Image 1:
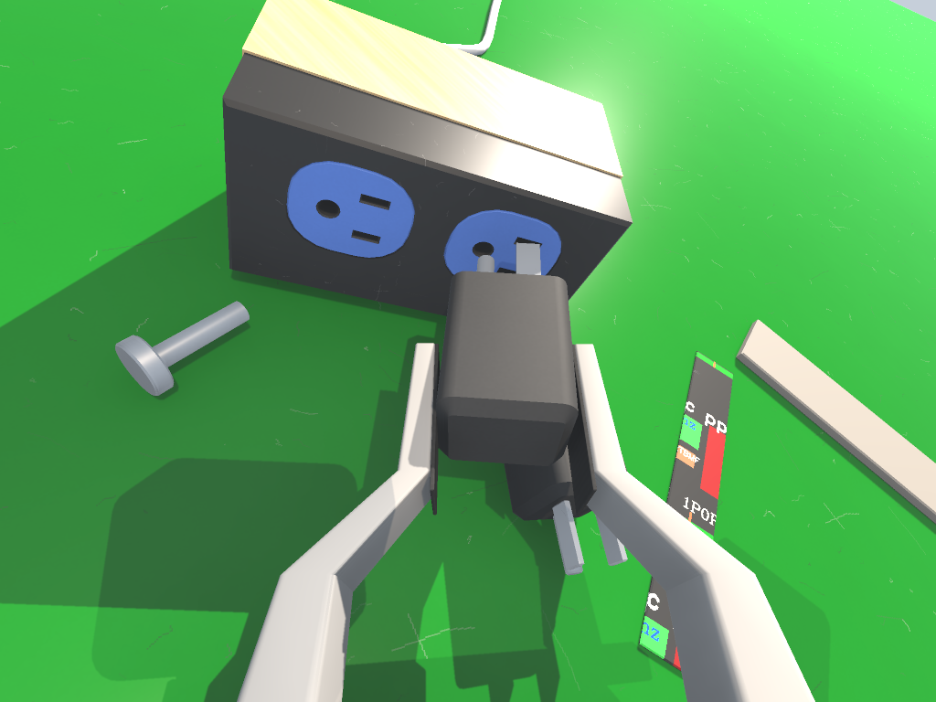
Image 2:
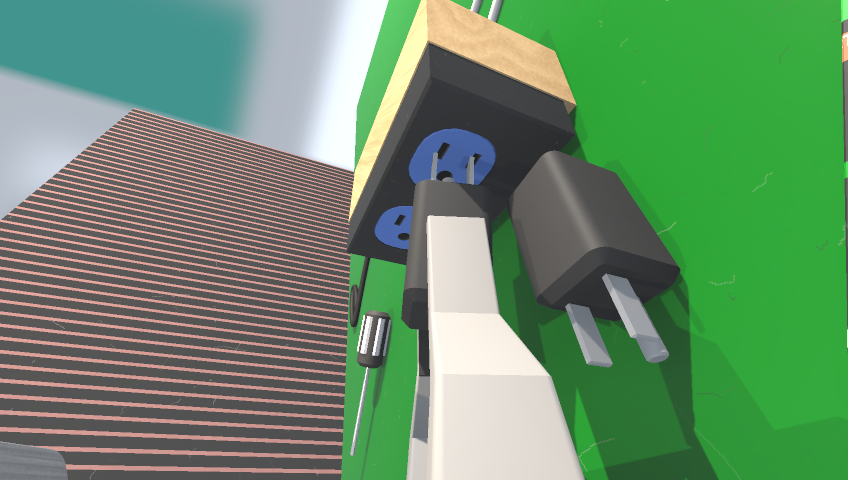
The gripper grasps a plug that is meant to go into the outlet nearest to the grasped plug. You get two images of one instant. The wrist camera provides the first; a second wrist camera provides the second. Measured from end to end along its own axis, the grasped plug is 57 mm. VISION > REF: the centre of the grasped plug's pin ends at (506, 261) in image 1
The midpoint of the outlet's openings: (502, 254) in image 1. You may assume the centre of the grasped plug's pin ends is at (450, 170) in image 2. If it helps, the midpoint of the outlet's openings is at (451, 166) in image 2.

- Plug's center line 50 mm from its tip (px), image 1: (503, 413)
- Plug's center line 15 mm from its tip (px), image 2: (448, 202)
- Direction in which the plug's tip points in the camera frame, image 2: [0.08, -0.86, 0.51]
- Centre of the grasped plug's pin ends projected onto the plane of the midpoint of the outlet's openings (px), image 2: (450, 163)
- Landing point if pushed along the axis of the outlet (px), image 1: (506, 253)
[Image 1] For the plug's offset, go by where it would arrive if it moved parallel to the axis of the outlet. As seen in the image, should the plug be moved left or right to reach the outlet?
Left
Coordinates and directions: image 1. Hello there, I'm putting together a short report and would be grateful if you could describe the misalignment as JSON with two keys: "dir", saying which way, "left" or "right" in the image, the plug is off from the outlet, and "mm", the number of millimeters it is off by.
{"dir": "right", "mm": 1.2}
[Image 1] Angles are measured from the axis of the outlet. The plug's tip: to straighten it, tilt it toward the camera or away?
Toward, by 5°.
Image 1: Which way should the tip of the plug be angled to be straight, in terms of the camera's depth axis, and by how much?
Toward the camera, 5°
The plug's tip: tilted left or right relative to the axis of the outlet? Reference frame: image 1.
Right
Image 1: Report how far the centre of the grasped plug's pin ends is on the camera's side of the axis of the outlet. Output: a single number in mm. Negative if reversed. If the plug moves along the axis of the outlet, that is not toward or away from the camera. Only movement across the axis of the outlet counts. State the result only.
0.5
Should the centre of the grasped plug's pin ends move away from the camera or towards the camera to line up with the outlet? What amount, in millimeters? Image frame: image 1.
Away, 0.5 mm
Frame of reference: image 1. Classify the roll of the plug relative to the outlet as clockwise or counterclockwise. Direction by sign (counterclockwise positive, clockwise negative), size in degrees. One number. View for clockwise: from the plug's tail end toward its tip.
19
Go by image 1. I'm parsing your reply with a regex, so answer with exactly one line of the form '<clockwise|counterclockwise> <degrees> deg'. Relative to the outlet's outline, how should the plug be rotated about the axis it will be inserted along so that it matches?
clockwise 19 deg
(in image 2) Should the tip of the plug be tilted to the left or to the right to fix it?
The tip should be tilted to the left.
